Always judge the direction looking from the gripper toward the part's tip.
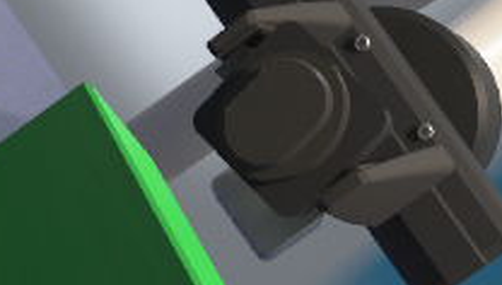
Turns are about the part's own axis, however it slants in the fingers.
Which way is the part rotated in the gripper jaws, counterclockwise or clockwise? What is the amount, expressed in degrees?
clockwise, 9°
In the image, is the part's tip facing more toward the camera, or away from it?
toward
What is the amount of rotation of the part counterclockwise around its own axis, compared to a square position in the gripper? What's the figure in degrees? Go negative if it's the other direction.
-9
